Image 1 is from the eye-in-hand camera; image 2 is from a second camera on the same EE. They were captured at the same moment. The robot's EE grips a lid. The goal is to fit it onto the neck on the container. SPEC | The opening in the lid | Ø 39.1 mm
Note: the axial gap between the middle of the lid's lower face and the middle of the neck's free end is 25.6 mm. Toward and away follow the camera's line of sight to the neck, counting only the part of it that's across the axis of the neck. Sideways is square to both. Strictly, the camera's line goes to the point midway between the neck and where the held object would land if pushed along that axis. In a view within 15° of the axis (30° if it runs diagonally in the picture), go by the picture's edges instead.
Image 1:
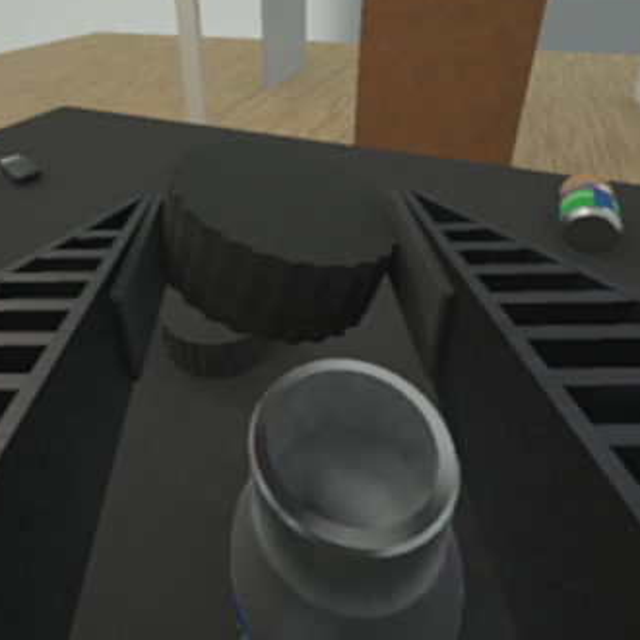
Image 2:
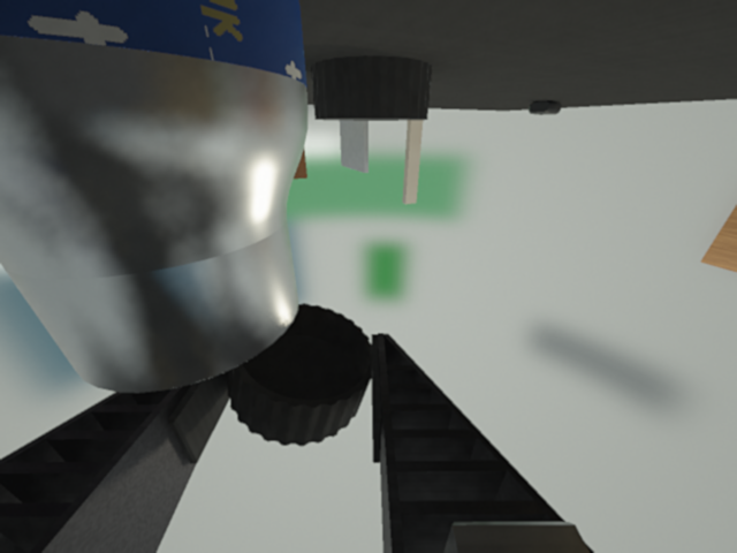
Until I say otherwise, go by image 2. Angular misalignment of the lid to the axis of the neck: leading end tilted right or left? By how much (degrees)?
right, 15 degrees
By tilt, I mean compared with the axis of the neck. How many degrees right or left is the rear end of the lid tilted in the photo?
15° left.
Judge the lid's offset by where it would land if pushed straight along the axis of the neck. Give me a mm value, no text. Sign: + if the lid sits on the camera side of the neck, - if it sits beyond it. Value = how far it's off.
-12
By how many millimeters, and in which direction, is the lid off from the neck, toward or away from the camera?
12 mm away from the camera
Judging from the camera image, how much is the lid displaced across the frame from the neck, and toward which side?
22 mm toward the right
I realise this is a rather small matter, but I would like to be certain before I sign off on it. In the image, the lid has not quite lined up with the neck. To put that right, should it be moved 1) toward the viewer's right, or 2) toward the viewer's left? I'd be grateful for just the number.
2
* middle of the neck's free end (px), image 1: (350, 436)
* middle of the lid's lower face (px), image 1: (266, 259)
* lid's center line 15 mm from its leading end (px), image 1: (285, 195)
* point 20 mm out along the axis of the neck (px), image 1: (356, 356)
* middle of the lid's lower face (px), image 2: (308, 344)
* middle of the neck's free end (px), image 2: (203, 316)
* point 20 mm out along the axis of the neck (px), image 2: (227, 385)
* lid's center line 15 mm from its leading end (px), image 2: (300, 378)
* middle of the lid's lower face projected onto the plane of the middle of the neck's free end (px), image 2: (298, 270)
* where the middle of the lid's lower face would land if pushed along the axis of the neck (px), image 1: (269, 353)
